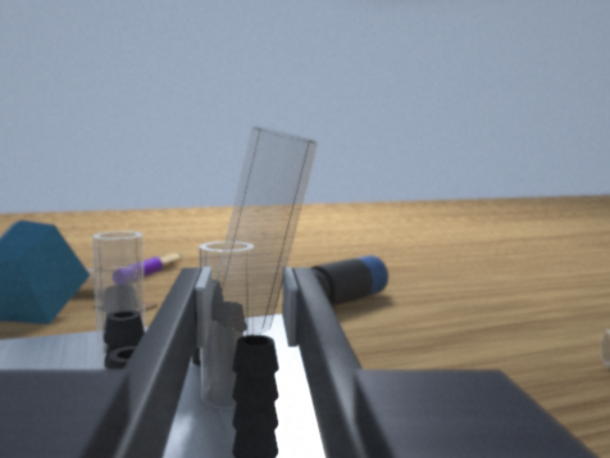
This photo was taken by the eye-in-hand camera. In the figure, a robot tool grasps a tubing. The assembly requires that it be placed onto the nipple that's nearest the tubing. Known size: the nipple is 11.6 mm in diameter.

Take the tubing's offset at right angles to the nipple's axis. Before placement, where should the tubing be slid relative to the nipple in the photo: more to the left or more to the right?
It should be slid more to the right.
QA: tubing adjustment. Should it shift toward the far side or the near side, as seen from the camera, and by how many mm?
Near side, 4 mm
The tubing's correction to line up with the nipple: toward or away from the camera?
Toward
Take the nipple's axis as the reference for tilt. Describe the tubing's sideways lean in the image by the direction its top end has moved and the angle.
Right, 13°
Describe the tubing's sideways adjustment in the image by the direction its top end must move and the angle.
Left, 13°
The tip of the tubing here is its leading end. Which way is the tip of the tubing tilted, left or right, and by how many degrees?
Left, 13 degrees
